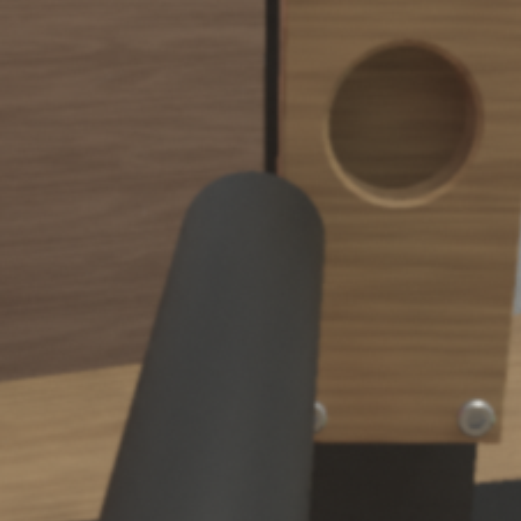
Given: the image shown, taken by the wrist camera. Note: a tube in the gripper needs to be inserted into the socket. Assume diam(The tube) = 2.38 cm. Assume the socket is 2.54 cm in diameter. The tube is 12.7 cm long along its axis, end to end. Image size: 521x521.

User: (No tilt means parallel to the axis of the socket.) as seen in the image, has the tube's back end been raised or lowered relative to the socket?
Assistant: it's been lowered.
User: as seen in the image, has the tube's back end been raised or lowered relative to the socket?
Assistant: it's been lowered.
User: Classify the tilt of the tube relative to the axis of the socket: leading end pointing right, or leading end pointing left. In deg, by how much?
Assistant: Right, 4°
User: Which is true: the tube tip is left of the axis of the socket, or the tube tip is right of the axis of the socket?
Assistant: Left
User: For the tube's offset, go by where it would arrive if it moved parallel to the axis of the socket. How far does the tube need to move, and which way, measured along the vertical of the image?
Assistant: 16.2 mm toward the top
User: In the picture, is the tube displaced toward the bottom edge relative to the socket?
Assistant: Yes
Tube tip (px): (252, 240)
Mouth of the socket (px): (403, 125)
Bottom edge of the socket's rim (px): (399, 201)
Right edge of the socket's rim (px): (478, 126)
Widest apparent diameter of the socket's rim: 157 px
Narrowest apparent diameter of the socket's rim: 146 px
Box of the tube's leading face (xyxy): [181, 171, 325, 305]
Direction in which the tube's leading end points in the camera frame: [0.09, -0.61, 0.79]
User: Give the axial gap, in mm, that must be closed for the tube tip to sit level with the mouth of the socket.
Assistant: Can't tell exactly when looking along the axis: probably 9 to 31 mm. A look from the side would settle it.
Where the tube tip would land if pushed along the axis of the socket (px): (253, 221)
